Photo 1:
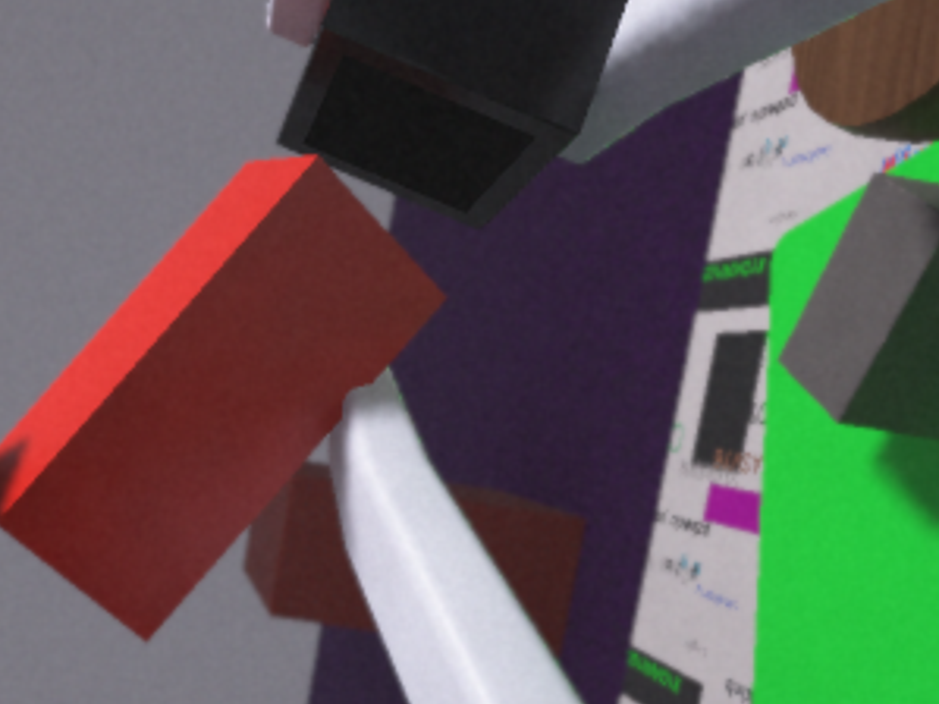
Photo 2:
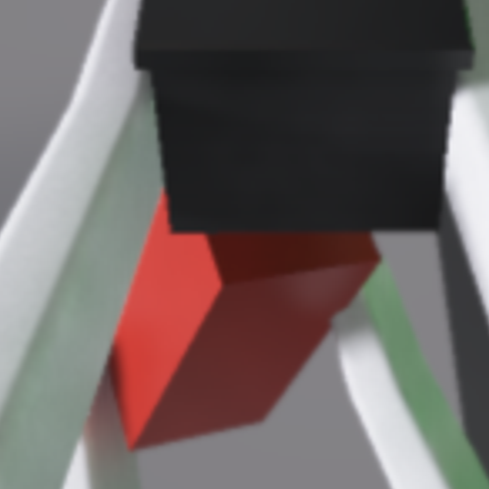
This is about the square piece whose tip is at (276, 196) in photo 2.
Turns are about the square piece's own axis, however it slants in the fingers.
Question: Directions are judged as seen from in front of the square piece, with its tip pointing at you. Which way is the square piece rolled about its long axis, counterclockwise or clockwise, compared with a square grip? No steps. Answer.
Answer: counterclockwise
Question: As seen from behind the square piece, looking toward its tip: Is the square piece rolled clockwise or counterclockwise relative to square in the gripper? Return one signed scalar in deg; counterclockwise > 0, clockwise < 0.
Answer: -21
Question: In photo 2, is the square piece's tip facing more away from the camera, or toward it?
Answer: toward
